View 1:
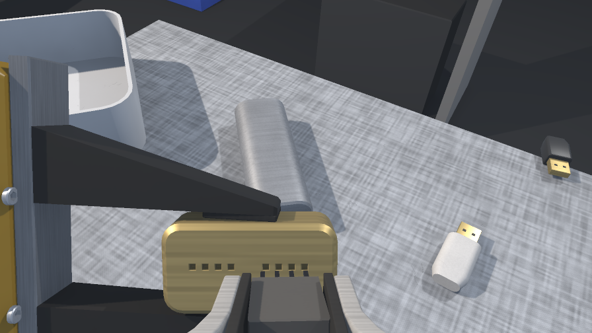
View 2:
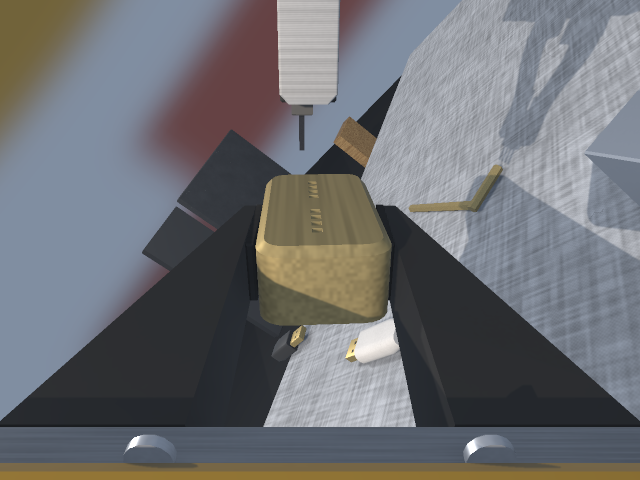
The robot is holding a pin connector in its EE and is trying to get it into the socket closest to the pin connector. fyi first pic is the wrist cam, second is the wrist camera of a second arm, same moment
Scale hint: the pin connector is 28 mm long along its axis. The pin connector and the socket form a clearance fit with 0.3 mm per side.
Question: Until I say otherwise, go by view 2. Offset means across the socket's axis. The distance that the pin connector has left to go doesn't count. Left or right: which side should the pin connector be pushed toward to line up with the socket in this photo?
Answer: right

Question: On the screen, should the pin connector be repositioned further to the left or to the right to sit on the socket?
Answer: It should be repositioned further to the right.

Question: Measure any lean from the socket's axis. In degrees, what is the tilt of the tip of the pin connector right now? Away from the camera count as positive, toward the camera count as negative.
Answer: -3°

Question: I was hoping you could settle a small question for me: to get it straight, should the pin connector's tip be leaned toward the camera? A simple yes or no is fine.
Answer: No

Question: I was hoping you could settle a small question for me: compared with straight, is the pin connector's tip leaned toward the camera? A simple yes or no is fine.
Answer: Yes
